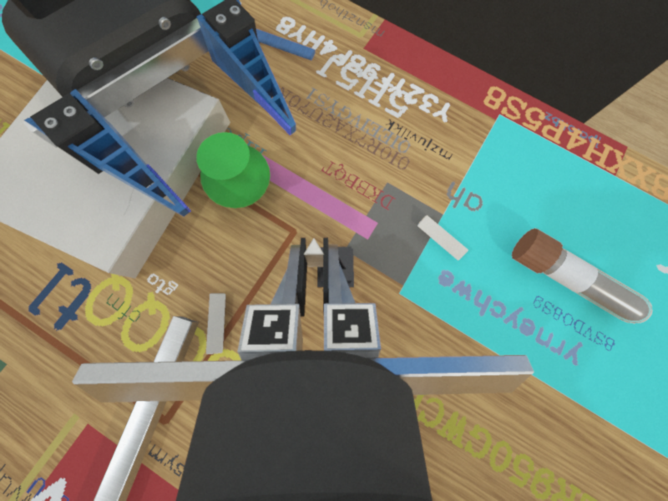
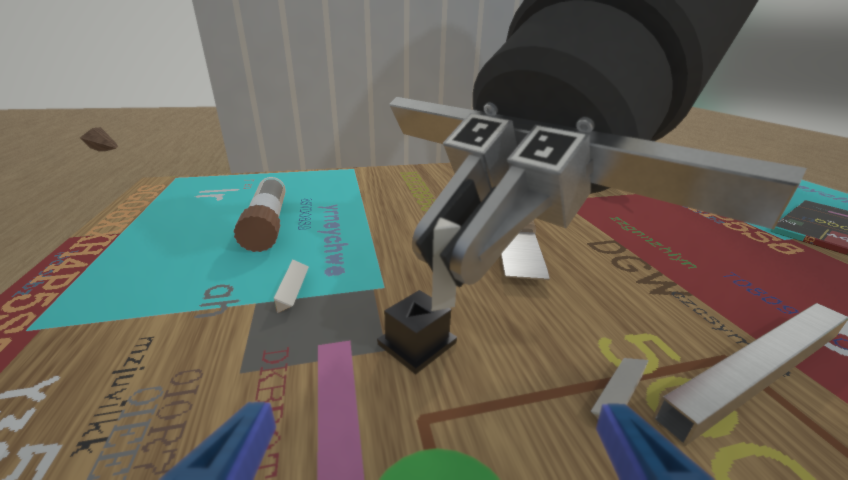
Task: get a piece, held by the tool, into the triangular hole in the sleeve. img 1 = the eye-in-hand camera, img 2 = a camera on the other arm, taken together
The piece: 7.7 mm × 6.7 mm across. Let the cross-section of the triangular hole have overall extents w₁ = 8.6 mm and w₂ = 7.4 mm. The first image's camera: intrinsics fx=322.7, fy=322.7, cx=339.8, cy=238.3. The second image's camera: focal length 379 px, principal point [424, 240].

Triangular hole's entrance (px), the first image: [336, 263]
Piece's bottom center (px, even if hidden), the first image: [316, 262]
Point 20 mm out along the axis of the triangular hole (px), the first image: [337, 256]
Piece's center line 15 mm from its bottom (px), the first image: [315, 256]
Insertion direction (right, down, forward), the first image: [-0.04, 0.24, 0.97]
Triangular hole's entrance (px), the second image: [417, 309]
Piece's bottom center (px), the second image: [441, 305]
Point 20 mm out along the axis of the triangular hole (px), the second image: [419, 260]
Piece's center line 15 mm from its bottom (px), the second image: [442, 266]
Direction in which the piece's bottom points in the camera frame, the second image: [-0.01, 0.87, 0.49]
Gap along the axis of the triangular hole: 7 mm
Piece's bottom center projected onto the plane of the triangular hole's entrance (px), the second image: [440, 322]
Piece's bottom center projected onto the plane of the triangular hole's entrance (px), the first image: [316, 264]

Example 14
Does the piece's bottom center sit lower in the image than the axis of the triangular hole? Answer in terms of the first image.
Yes

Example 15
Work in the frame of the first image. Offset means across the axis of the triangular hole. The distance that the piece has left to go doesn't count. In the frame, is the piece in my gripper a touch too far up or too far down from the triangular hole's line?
down

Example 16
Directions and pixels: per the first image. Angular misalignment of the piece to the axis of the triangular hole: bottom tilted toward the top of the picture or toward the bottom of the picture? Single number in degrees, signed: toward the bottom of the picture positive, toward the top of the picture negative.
1
